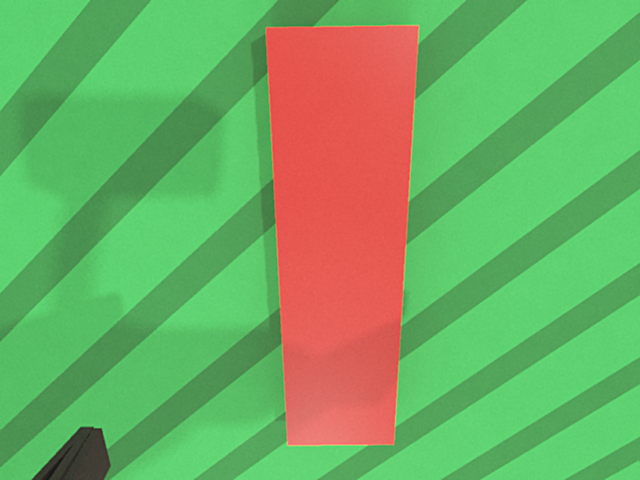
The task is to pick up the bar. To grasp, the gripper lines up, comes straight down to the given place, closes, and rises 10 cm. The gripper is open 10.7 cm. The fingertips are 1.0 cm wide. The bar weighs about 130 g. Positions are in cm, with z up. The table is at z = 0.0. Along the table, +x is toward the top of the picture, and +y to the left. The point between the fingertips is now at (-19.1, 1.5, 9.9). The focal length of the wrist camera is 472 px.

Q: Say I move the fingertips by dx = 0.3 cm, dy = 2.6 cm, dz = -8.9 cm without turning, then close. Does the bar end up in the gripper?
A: Yes

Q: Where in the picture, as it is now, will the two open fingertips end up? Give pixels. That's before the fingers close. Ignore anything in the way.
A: (137, 252) and (424, 249)

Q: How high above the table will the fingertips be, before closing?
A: 1.0 cm

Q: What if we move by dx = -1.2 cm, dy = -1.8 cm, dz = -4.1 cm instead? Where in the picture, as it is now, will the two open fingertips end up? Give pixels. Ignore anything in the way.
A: (235, 366) and (605, 362)

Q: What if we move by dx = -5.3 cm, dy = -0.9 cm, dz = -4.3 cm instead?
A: (218, 466) and (546, 463)
